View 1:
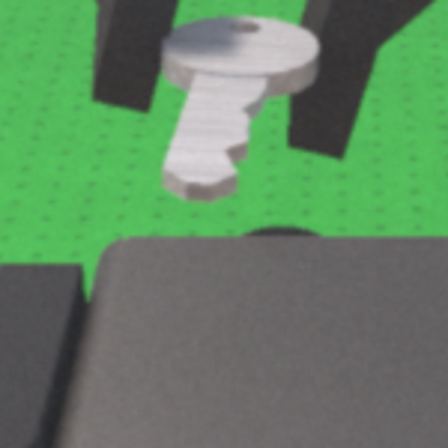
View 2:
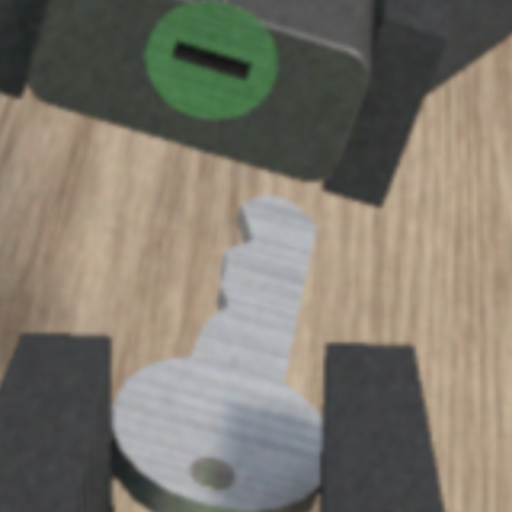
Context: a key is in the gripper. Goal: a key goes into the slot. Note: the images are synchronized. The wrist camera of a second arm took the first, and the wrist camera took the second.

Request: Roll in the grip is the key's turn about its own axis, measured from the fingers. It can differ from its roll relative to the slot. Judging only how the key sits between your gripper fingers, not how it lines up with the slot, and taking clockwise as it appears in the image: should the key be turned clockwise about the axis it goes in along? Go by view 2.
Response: No

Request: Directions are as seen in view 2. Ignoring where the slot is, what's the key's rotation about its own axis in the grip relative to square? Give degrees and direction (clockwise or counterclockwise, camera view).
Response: 13° clockwise

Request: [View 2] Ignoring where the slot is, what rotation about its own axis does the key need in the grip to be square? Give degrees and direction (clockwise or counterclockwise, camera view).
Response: 13° counterclockwise

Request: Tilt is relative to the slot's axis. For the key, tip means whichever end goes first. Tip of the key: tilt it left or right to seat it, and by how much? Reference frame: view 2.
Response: Left by 3°

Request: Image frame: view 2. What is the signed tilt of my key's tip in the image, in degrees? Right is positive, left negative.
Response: 3°

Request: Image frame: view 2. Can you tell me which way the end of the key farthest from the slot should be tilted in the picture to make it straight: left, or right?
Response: Right

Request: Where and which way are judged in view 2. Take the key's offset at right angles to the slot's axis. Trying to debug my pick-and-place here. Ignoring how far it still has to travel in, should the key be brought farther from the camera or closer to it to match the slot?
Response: Closer

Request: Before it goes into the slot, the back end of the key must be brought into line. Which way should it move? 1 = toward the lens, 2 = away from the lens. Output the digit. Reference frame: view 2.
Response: 1

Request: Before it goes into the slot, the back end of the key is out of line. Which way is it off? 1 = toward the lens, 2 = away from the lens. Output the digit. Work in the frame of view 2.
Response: 2

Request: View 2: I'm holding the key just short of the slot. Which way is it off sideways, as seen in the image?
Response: Right.

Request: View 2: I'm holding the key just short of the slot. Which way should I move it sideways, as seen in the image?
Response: Left.

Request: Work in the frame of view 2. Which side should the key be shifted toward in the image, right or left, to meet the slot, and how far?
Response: Left, 9.6 mm
